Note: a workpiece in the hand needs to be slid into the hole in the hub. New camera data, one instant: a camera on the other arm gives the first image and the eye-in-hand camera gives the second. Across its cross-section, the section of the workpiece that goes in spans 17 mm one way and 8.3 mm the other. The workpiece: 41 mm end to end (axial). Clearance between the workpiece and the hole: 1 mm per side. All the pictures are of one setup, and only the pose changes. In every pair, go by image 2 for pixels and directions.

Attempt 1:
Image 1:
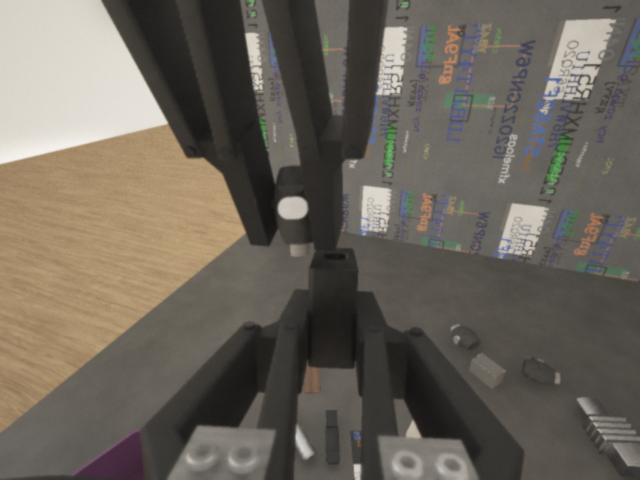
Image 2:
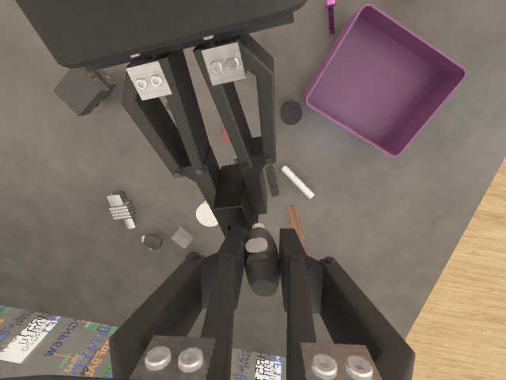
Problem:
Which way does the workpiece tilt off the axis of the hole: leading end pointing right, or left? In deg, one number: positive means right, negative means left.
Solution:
-5
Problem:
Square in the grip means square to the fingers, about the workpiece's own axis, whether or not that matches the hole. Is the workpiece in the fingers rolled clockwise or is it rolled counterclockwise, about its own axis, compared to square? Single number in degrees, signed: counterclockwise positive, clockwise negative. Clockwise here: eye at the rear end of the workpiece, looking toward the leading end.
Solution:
11
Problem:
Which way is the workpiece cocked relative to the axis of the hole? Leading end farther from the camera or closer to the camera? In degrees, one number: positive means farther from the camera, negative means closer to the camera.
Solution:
-2
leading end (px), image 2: (259, 230)

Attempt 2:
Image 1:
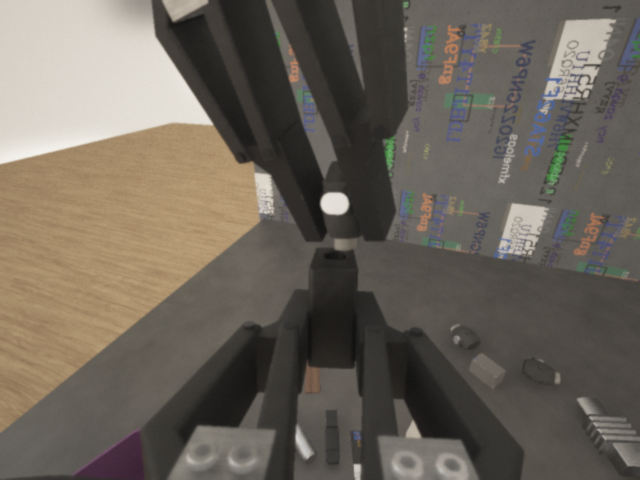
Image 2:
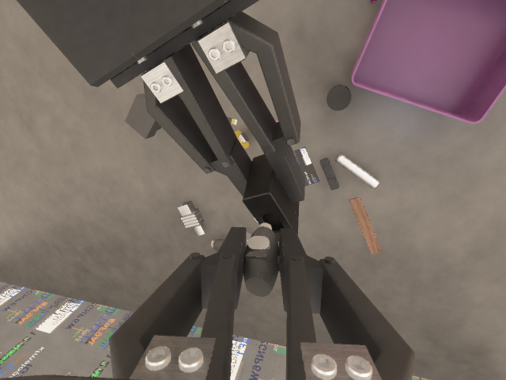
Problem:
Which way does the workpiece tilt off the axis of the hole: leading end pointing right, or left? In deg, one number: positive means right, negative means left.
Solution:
0
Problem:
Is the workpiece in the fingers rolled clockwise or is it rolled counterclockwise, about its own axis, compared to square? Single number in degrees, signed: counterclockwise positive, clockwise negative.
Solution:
7
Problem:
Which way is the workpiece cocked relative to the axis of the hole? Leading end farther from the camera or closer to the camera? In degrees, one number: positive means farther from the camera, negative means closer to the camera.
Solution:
0
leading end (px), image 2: (266, 230)

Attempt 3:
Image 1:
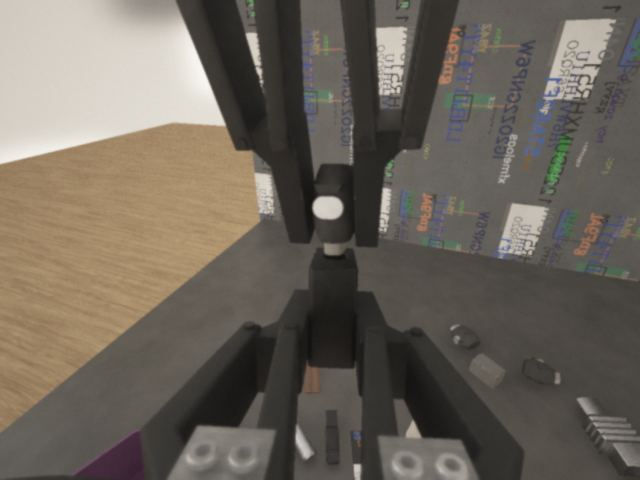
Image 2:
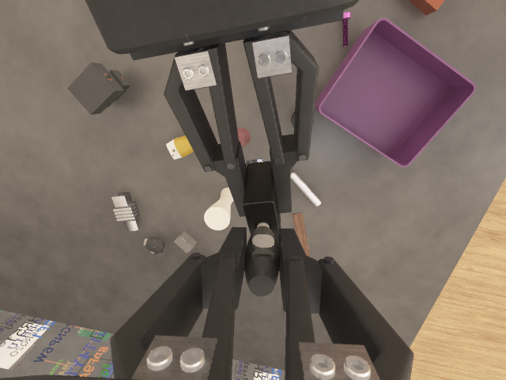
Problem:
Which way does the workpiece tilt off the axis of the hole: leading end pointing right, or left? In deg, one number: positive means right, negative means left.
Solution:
0
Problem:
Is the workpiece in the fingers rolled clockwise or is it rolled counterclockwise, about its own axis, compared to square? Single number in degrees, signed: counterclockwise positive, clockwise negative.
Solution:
-2
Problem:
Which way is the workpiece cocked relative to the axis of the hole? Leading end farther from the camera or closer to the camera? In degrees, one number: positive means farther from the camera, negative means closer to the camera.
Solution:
1
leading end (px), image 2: (262, 230)

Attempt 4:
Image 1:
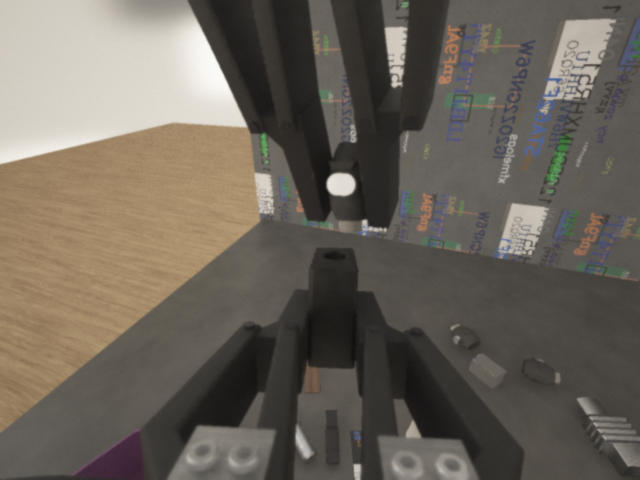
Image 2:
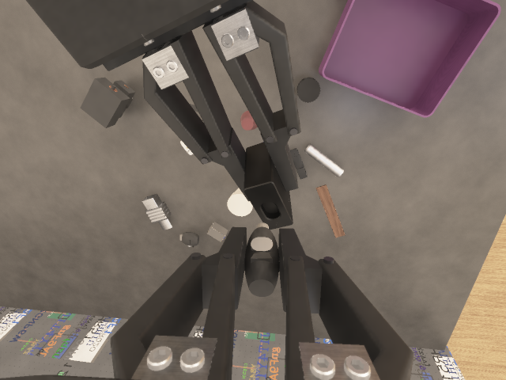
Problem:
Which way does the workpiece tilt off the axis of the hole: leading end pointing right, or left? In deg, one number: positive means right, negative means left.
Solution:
1
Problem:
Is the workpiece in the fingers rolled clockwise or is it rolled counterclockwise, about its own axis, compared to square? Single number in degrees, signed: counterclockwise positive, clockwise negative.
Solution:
1
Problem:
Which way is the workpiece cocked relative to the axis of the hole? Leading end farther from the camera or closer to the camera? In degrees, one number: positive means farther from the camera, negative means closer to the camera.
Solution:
0
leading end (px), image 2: (262, 230)

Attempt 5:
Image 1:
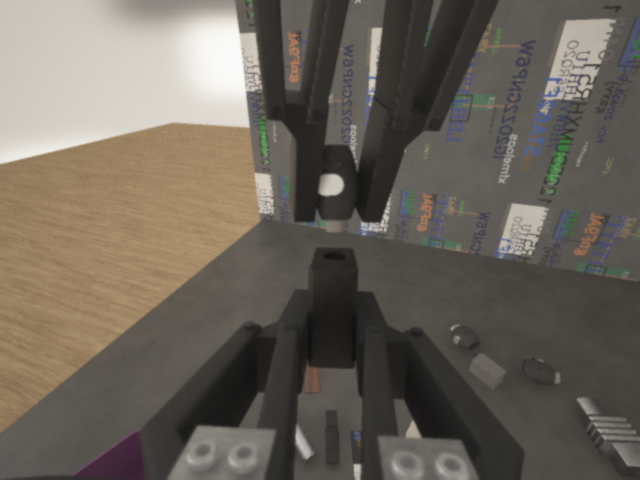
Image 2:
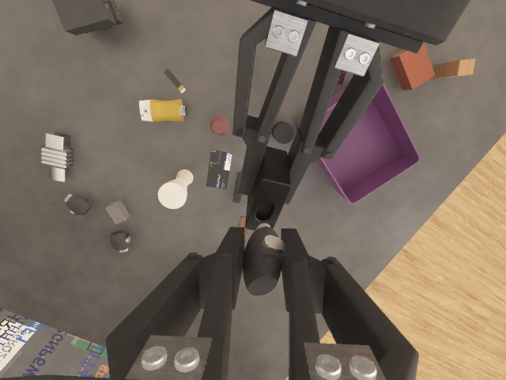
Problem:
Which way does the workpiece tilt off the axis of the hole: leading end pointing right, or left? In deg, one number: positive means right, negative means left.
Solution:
-1
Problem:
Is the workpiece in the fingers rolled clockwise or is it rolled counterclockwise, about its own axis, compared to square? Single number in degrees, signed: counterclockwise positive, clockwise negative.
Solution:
-25
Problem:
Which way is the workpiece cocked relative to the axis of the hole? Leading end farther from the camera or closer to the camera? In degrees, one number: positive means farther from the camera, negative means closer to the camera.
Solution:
-2
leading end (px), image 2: (261, 230)
